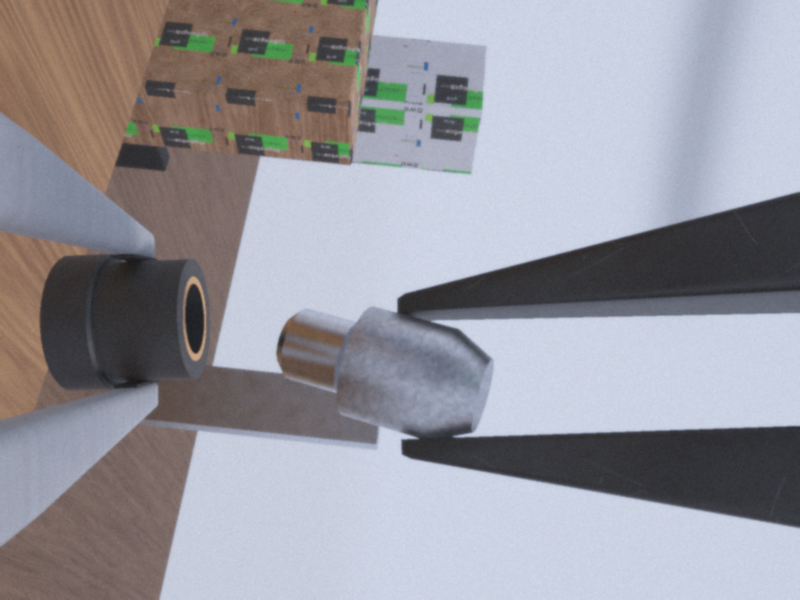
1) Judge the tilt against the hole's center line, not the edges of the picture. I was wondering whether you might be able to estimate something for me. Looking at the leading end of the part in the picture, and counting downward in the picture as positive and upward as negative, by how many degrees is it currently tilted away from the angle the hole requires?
-16°
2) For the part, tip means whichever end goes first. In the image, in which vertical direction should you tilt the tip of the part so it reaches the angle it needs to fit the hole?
Down
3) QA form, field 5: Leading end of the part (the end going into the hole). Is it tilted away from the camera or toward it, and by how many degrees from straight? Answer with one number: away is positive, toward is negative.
13°
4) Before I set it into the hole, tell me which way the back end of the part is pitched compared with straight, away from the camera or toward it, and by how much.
Toward the camera by 13°
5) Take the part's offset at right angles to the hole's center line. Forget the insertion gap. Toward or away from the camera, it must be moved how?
Away from the camera
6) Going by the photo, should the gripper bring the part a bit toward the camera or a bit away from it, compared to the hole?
A bit away from the camera, 6.3 mm.
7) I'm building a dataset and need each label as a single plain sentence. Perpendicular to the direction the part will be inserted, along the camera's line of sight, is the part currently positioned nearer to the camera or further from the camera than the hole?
It is positioned nearer to the camera.
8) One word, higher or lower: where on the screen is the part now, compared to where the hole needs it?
lower
